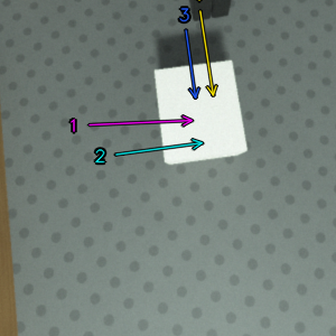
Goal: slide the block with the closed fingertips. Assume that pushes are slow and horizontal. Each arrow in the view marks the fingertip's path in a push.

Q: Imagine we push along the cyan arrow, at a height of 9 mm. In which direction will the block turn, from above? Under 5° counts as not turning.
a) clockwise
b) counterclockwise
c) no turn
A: b

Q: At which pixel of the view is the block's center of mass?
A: (198, 115)

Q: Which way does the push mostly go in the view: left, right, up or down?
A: right

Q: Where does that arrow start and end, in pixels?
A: From (115, 154) to (201, 143)
